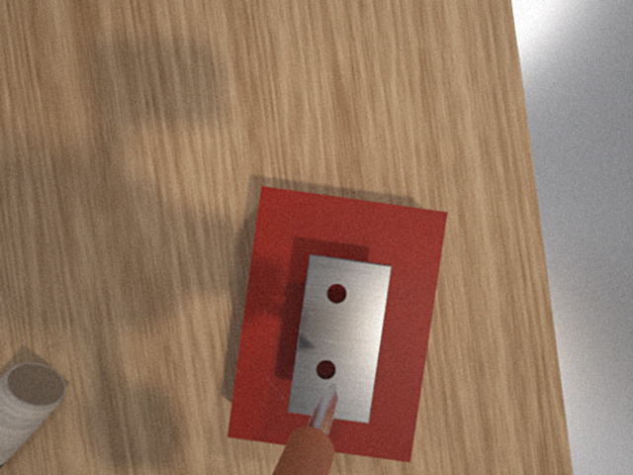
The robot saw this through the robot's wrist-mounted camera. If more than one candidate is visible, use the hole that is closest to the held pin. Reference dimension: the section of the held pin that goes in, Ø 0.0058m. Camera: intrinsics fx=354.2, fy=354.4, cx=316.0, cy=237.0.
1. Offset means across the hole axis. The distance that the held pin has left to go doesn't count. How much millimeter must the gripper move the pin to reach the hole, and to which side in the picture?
2.4 mm to the left

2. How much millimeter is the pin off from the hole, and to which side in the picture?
2.4 mm to the right

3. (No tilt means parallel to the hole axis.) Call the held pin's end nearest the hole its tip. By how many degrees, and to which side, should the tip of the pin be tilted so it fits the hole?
14° to the left

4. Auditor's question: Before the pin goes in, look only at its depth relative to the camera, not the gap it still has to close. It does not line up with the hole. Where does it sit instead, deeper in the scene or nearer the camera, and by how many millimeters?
Nearer the camera, 2.3 mm

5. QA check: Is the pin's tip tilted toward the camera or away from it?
The tip is tilted 4° toward the camera.

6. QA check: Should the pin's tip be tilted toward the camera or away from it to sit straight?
The tip should be tilted 4° away from the camera.
